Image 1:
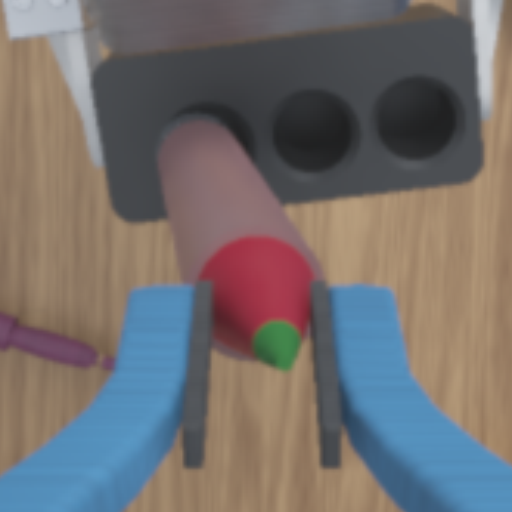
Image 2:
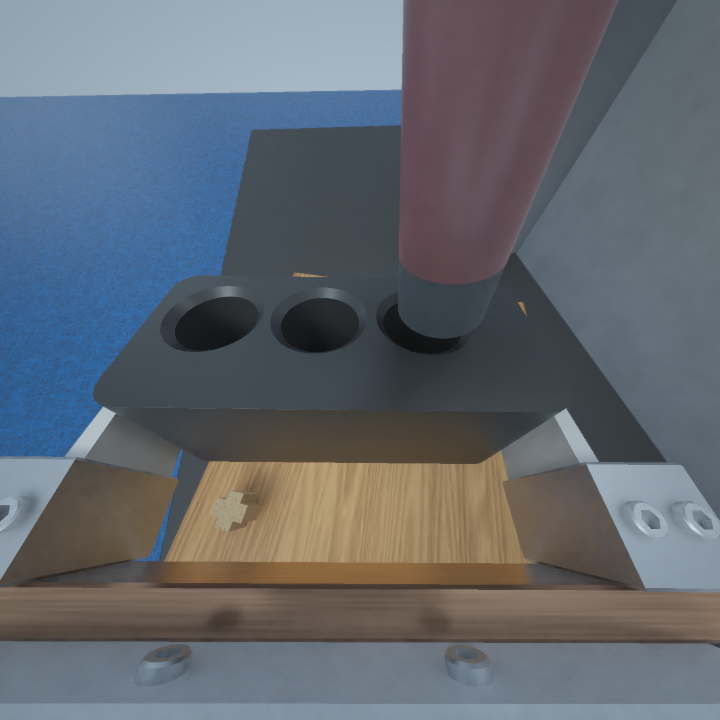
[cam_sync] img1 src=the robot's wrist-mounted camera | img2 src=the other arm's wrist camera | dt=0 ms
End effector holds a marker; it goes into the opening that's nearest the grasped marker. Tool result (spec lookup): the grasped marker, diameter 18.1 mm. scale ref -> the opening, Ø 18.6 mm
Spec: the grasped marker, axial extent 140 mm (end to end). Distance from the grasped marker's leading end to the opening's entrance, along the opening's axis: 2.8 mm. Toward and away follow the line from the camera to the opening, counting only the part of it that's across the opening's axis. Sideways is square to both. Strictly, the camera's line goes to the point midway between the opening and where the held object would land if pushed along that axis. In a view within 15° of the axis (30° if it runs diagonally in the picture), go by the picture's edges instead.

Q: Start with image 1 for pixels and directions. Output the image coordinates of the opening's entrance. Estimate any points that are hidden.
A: (208, 149)

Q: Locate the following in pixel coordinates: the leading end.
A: (195, 151)

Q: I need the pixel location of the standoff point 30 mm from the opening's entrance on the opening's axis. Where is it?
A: (201, 181)

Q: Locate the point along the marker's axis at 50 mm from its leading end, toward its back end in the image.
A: (214, 194)

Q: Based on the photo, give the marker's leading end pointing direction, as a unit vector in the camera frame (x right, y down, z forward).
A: [-0.13, -0.21, 0.97]

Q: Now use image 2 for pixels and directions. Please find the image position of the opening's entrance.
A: (423, 318)

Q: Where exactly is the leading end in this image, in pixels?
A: (438, 309)

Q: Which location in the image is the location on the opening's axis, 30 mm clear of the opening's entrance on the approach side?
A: (474, 150)

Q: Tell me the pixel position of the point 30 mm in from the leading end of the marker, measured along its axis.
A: (476, 126)

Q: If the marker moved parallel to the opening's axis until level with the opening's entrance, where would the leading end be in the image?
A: (435, 319)

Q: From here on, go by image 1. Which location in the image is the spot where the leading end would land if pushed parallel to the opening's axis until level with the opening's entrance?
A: (196, 149)

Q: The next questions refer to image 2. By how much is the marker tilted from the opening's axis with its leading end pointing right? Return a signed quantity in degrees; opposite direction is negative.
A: +6

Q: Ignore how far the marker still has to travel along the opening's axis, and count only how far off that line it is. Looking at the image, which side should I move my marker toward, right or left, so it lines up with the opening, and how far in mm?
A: Left, 2.6 mm

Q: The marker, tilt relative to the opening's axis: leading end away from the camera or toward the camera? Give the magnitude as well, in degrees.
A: away, 5 degrees

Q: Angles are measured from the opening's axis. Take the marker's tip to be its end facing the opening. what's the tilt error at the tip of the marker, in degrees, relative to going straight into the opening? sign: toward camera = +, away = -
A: -5°
